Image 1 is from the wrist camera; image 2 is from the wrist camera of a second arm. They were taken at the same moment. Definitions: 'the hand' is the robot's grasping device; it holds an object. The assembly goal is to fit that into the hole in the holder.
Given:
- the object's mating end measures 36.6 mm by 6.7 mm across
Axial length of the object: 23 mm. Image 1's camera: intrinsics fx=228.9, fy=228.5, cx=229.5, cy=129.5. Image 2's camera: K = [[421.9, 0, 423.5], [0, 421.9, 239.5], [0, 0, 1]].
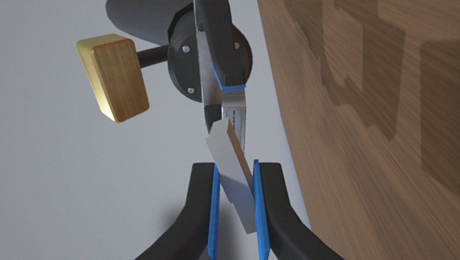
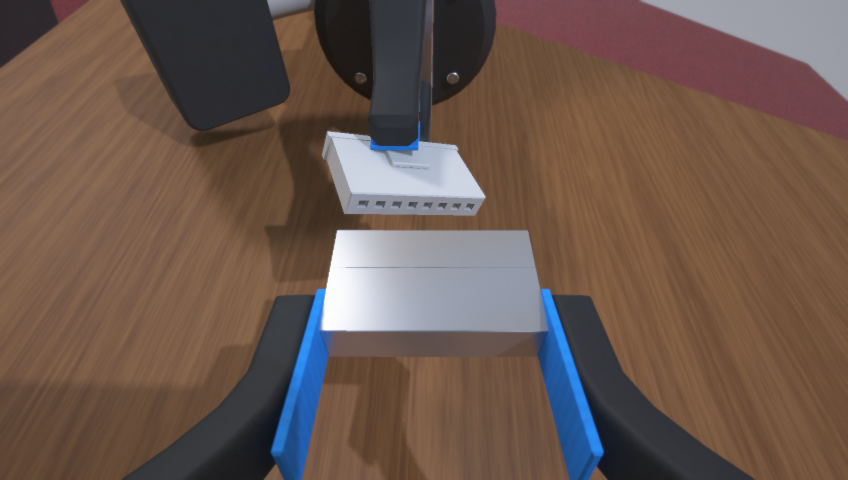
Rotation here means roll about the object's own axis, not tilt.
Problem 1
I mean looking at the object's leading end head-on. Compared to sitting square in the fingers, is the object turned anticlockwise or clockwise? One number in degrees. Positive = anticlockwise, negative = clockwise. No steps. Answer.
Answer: -21
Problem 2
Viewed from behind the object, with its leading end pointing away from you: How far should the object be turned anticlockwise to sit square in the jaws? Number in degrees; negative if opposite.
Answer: -21
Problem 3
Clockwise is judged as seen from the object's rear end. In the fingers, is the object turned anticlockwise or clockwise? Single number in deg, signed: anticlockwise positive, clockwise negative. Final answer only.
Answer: +21
